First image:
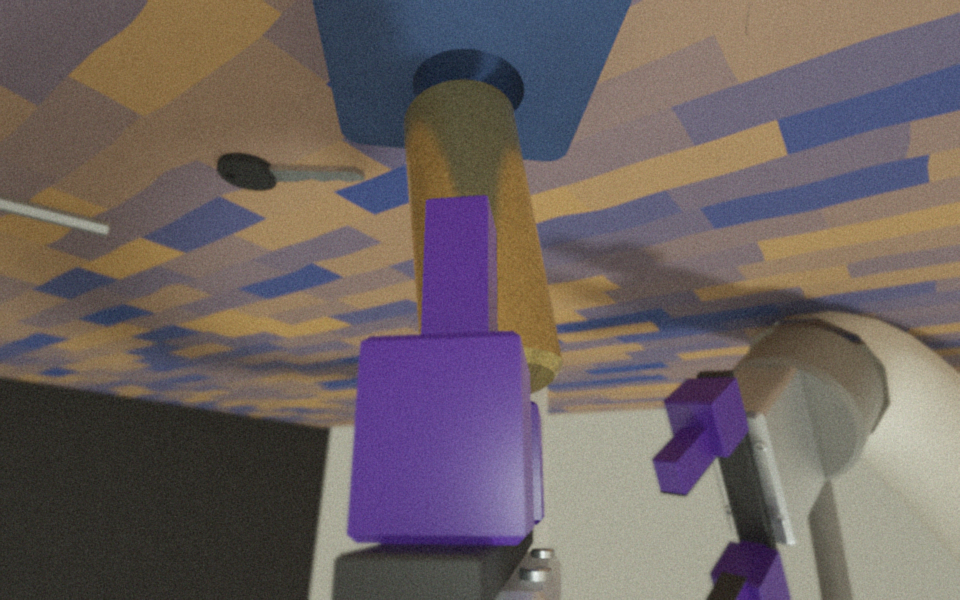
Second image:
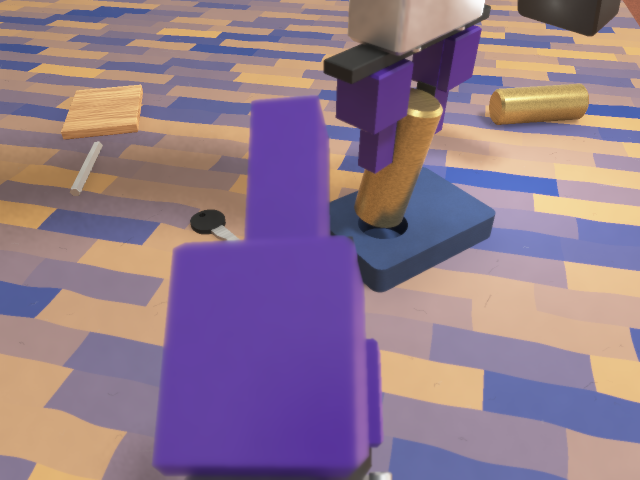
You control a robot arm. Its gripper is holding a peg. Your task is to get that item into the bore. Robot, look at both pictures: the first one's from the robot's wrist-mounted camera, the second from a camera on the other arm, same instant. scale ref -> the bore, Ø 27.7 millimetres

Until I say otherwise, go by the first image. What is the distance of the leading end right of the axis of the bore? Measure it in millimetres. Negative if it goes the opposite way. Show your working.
Leading end at (458, 118), bore at (468, 90)
Gap along the axis ≈ 6.4 mm
Pushed straight in, it lands at (460, 97)
Its miss has a component of 8.0 px left
Scale that way ≈ 4.01 px/mm
Offset = 8.0 / 4.01 = 2.0 mm
Answer: -2.0
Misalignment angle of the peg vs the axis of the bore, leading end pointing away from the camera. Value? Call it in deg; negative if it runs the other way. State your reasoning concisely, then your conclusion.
If it were straight, the peg would be seen about 53° from end-on
It's seen about 45° from end-on
Its tail end leans 53 - 45 = 8° towards the camera, so its leading end points away from the camera
Answer: 8
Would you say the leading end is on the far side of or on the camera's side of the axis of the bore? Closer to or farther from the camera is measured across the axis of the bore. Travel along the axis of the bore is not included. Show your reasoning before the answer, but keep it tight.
The first image: leading end at (458, 118), bore at (468, 90)
The second image: leading end at (377, 214), bore at (382, 223)
Let g be the gap along the axis, d the offset away from the first image's camera, and s the offset to the right in the first image
s ≈ -2.0 mm
In the first image it looks 6.5 mm out along the axis: 0.77 g + 0.64 d + 0.01 s = 6.5
In the second image it looks 4.9 mm out along the axis: 0.8 g - 0.42 d - 0.43 s = 4.9
Solving: g = 6.4 mm, d = 2.5 mm
Answer: far side
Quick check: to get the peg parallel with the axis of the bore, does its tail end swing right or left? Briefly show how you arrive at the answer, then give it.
Leading end at (458, 118)
20 mm back along its center line: (467, 182)
If it were straight, that would be at (454, 188)
The difference has a component of 12.7 px right
At about 4.28 px/mm, that's 12.7 / 4.28 = 3.0 mm
Its tail end leans asin(3.0 / 20) = 9° that way, so its leading end points left
Answer: left
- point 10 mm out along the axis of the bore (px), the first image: (466, 124)
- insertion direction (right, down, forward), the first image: [0.04, -0.94, 0.33]
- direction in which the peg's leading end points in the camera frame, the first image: [-0.12, -0.88, 0.45]
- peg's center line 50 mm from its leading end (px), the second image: (403, 135)
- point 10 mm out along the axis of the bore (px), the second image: (383, 208)
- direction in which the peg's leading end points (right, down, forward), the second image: [-0.19, 0.75, 0.64]
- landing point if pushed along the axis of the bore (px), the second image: (377, 223)
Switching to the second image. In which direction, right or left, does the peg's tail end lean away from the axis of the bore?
right
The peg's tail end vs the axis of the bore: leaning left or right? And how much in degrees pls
right, 12 degrees
